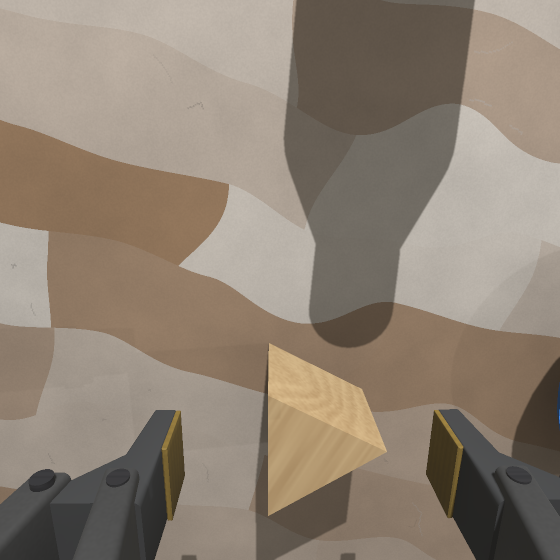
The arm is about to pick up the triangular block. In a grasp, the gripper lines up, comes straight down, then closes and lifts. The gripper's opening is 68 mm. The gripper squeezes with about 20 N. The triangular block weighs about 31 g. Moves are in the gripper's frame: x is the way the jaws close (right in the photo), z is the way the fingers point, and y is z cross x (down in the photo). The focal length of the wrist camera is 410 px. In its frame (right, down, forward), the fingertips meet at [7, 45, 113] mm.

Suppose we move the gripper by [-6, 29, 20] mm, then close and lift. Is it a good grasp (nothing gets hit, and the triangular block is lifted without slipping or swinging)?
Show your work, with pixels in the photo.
Open fingertips: [181, 476] and [380, 475]
Their height above the table: 56 mm
Way in: clear.
Between the pads: nothing. They close 12 mm short of it.
Answer: No.

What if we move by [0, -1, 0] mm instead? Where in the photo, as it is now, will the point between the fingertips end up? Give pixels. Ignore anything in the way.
[307, 438]

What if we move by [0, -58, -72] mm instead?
[415, 403]

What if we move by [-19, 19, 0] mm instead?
[239, 500]

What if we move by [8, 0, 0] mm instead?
[336, 442]

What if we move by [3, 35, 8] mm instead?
[310, 518]

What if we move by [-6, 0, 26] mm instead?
[284, 391]

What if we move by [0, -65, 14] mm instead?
[309, 200]
